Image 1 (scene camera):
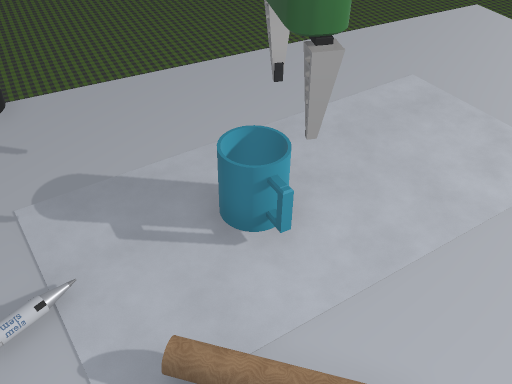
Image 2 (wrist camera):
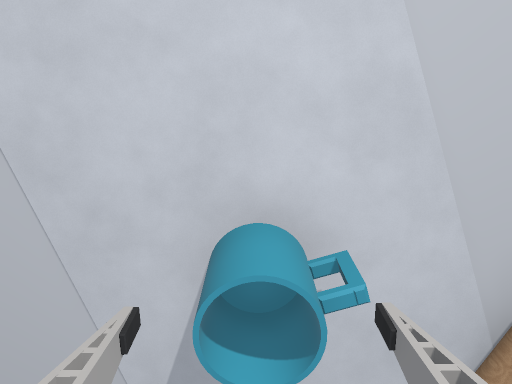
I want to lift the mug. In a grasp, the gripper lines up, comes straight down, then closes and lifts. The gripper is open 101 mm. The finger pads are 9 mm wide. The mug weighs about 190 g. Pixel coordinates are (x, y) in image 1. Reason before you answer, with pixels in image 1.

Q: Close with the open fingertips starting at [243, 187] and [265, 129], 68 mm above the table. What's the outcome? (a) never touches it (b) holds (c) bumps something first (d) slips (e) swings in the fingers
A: Way in: clear.
The fingers overlap it by 14 mm from their tips.
Width at the pads: 73 mm
Once gripped, the pads press on it head-on.
Weight: about 190 g
Center of mass: [256, 186], 4 mm horizontally from the middle of where it's gripped
The pads can hold that.
Answer: b
